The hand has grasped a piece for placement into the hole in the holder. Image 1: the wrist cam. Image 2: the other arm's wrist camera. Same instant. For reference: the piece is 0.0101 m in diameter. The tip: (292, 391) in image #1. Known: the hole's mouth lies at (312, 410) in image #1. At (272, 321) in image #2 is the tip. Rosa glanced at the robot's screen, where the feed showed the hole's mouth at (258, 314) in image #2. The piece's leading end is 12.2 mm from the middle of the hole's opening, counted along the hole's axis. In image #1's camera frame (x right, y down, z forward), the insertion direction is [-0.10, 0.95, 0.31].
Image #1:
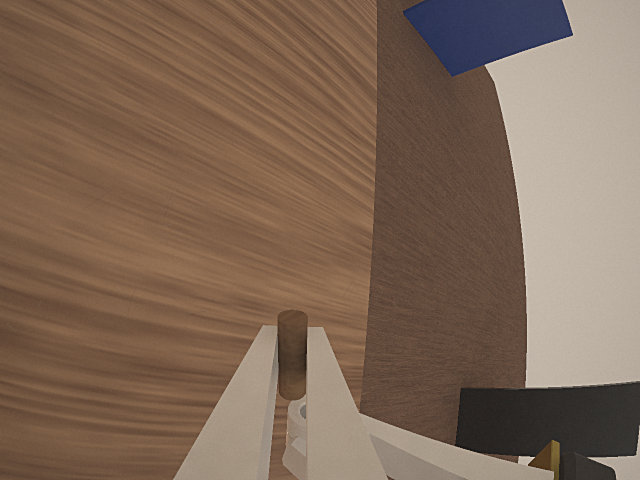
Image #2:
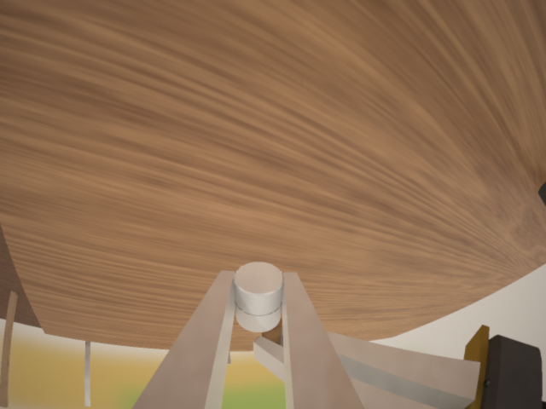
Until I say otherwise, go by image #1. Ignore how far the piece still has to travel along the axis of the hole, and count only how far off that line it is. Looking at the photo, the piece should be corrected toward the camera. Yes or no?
No
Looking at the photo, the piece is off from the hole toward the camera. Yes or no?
Yes
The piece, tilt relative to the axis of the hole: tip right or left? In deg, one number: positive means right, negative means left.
3
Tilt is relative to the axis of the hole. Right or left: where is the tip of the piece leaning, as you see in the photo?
right
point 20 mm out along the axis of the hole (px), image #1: (317, 374)
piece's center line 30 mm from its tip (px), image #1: (292, 325)
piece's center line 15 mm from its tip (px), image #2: (271, 337)
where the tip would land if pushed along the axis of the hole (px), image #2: (273, 305)
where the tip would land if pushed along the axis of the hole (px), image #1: (290, 413)
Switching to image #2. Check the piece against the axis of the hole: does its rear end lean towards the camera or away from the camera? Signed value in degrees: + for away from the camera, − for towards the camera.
3
